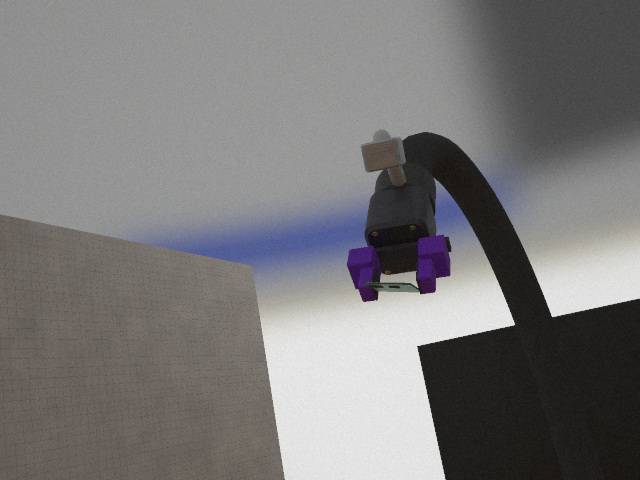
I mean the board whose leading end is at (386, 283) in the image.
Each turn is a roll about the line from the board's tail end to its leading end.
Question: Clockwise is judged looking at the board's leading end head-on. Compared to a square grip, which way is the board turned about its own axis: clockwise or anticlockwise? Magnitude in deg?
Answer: Clockwise, 9 degrees
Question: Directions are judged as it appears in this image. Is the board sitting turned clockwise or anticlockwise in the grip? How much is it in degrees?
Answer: Clockwise, 9 degrees
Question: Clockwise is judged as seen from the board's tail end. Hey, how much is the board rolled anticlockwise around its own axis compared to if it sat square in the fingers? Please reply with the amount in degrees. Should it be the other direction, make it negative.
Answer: 9
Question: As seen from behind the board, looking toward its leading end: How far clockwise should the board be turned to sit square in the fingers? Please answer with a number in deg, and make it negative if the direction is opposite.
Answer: 9
